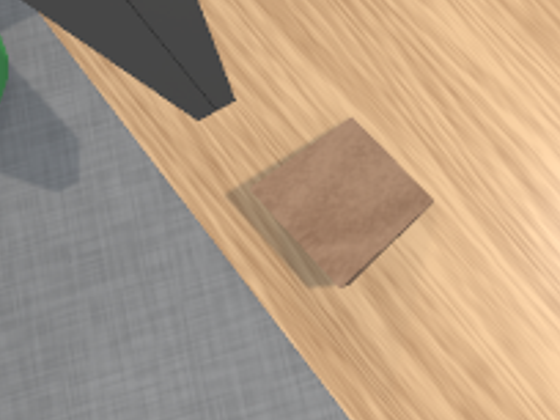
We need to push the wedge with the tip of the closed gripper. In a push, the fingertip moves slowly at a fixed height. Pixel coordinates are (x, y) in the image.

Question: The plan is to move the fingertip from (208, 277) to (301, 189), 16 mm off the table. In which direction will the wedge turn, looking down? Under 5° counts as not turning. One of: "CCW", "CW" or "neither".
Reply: CW
